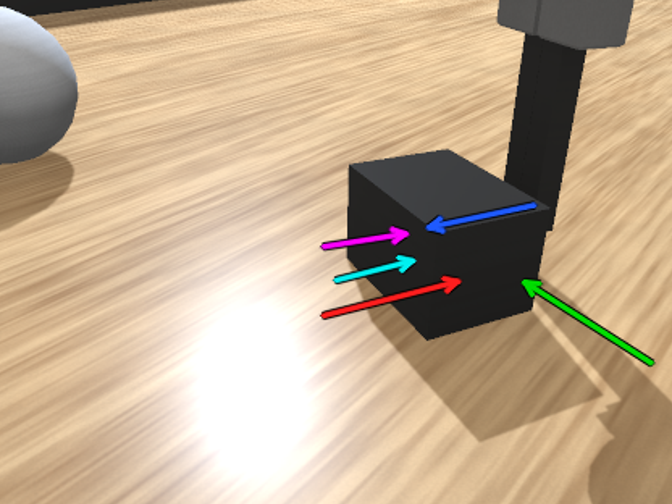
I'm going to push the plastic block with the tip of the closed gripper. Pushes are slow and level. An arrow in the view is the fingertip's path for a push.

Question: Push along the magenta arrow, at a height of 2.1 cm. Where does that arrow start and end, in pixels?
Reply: From (324, 246) to (405, 233)

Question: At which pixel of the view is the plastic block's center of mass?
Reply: (438, 235)

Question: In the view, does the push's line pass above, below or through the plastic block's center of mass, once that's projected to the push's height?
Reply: Through it

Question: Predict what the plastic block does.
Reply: It slides along with almost no turn.
